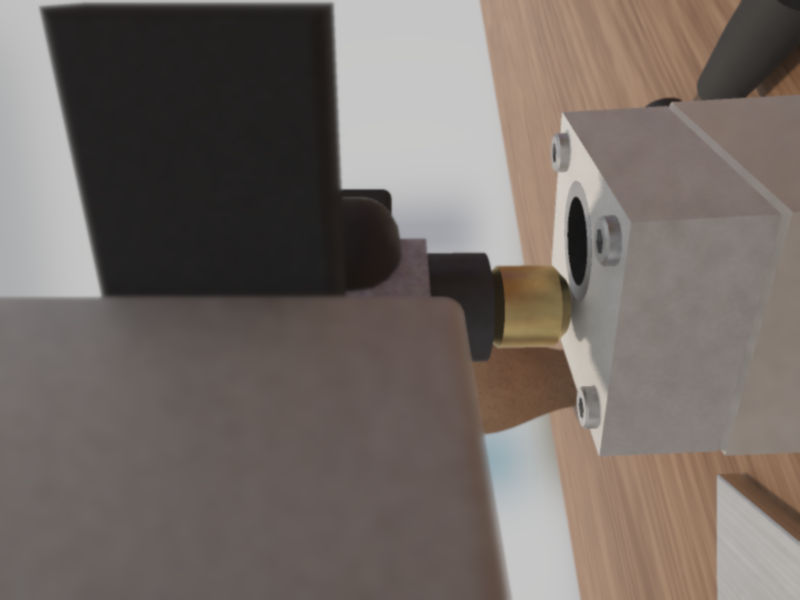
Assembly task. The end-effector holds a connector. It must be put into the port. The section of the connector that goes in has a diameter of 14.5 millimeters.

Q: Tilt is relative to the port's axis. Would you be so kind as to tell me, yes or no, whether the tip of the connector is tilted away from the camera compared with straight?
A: Yes
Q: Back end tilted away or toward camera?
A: toward
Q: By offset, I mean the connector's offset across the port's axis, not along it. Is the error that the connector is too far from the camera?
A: Yes
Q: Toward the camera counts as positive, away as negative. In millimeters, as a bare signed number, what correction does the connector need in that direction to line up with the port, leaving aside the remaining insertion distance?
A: 4.3
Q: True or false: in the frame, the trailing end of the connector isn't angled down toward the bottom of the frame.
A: True
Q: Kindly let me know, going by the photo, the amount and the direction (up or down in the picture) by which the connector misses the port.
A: Down, 11.0 mm
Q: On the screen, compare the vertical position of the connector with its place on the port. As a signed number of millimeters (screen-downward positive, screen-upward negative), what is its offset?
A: +11.0 mm
